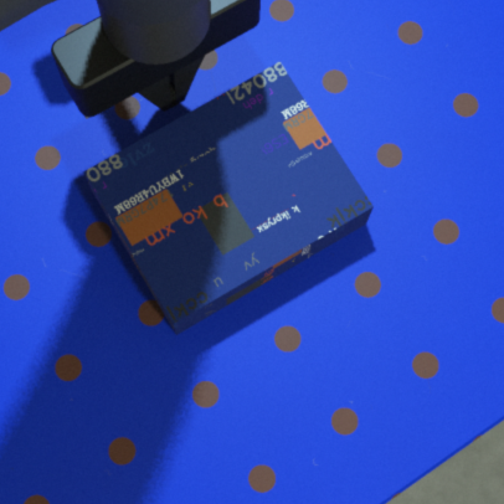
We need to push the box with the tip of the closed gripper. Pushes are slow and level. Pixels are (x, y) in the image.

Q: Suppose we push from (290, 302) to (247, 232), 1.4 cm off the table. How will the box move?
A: It slides along with almost no turn.

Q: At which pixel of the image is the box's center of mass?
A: (228, 198)
